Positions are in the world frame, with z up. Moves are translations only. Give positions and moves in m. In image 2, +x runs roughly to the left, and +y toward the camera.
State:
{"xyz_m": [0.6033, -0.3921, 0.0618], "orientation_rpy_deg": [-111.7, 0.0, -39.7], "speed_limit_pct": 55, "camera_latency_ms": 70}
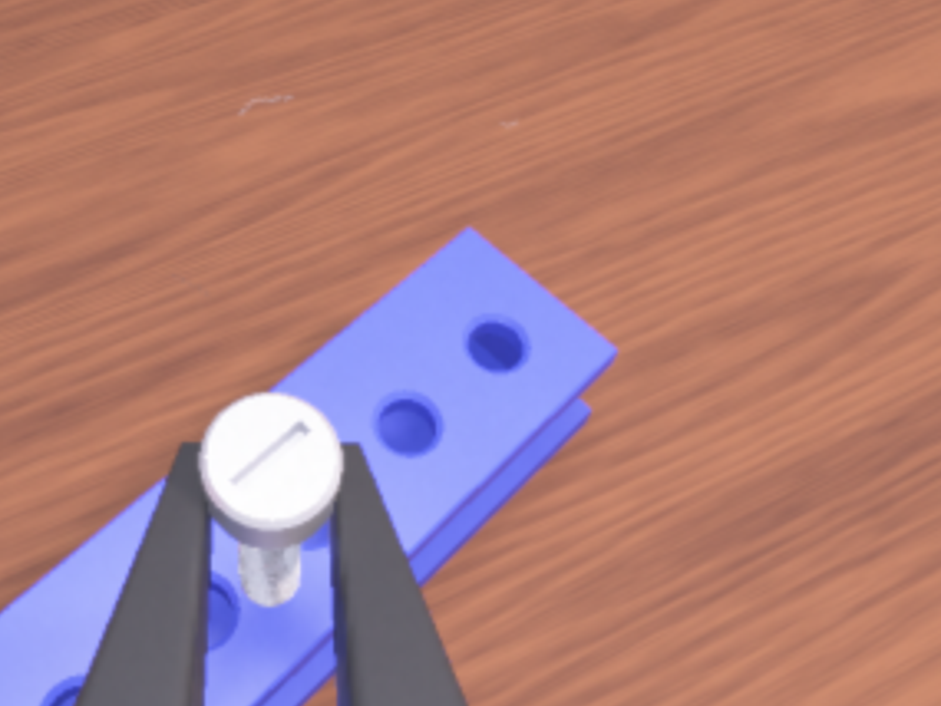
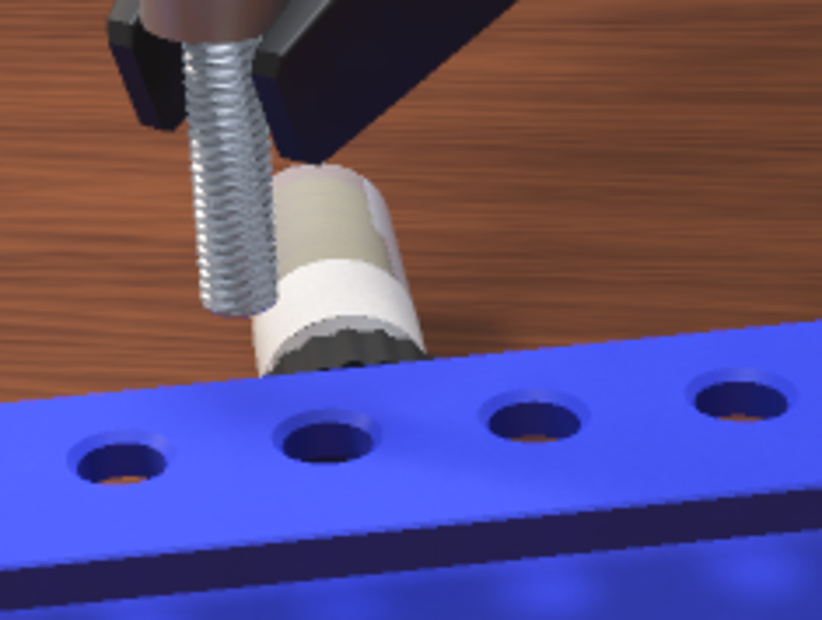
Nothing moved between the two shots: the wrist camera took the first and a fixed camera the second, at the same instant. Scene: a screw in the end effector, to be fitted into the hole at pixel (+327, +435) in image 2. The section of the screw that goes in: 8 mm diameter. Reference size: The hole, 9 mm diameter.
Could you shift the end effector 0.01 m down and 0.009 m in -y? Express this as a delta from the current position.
[0.0000, -0.0090, -0.0100]

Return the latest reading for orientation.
[-111.7, 0.0, -39.7]
